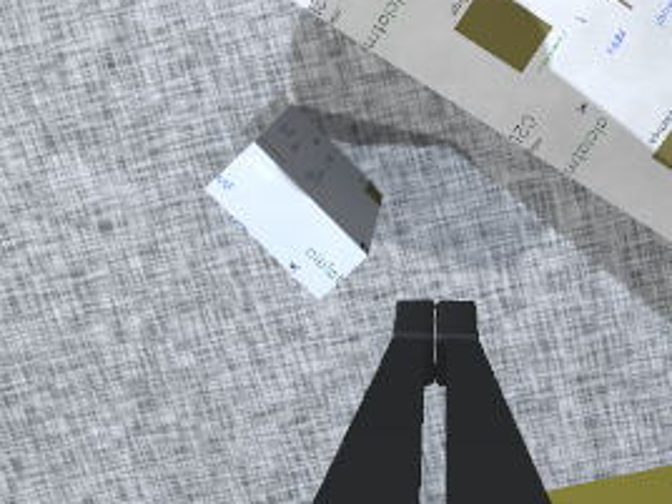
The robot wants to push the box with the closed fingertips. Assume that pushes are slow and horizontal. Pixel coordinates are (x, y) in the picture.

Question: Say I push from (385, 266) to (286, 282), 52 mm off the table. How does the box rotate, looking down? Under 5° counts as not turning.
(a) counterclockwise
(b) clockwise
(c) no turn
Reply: b
